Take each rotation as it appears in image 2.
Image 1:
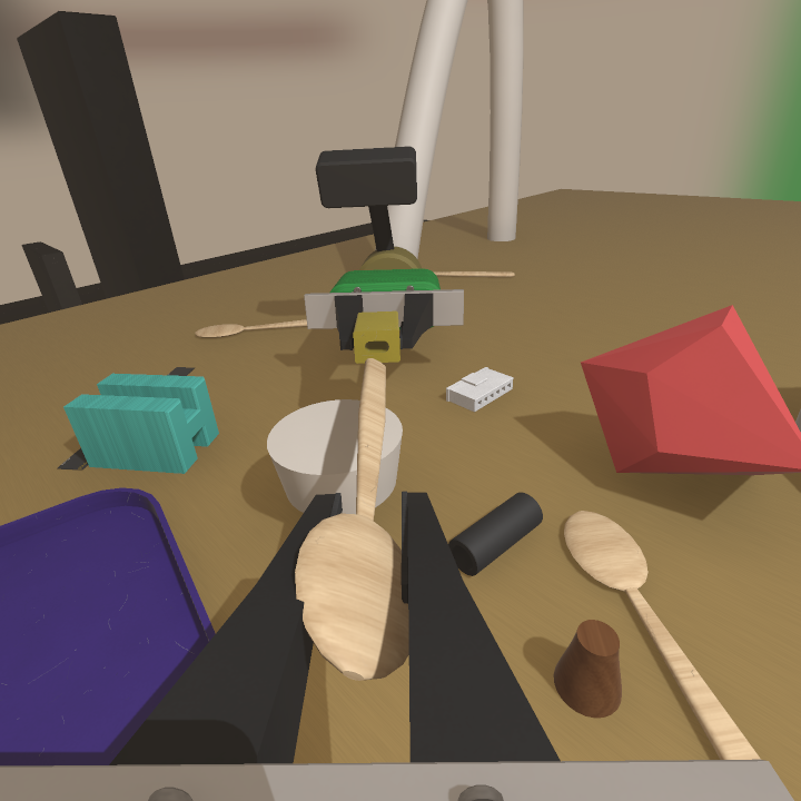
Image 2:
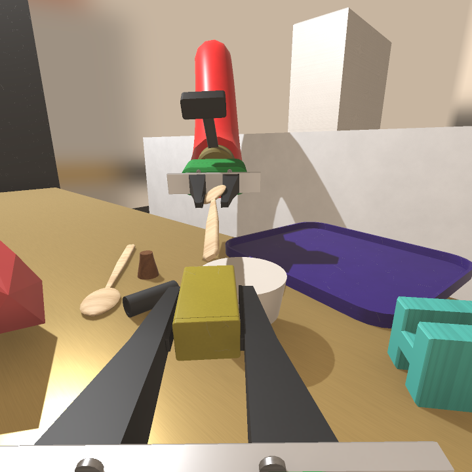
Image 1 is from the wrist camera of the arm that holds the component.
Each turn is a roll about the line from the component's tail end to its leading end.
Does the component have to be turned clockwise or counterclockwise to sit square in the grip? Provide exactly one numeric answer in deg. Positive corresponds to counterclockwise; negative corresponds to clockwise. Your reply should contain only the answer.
-31
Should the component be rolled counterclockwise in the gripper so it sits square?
No
